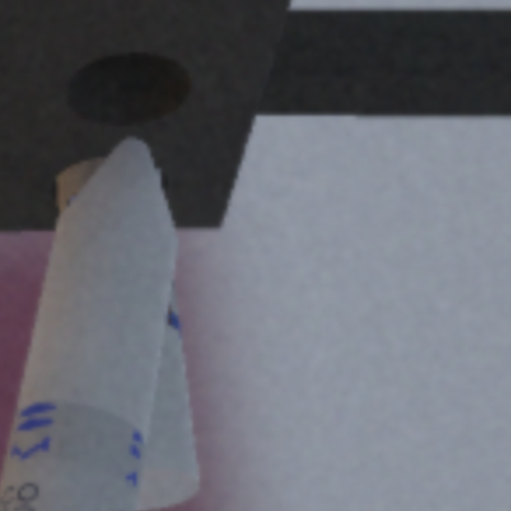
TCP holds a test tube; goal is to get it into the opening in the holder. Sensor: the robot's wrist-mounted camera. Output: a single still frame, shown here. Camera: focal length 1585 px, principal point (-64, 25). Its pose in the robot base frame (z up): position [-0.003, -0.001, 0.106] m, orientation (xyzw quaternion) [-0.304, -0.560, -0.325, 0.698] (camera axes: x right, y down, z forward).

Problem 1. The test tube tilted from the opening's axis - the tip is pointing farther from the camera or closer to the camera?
farther
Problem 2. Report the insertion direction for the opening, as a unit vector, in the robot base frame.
[-0.99, 0.00, 0.14]
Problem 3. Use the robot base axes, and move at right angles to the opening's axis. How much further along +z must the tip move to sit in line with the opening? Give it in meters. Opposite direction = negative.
0.0000
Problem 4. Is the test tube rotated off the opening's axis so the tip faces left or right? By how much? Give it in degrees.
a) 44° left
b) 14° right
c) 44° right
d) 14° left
b
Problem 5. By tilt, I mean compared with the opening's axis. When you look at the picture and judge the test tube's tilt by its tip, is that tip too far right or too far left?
The tip is too far right.
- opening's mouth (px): (127, 90)
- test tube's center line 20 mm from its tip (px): (102, 310)
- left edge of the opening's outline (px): (64, 97)
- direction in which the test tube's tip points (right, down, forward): [0.23, -0.75, 0.62]
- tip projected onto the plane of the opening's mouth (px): (127, 91)
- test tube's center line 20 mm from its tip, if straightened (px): (153, 319)
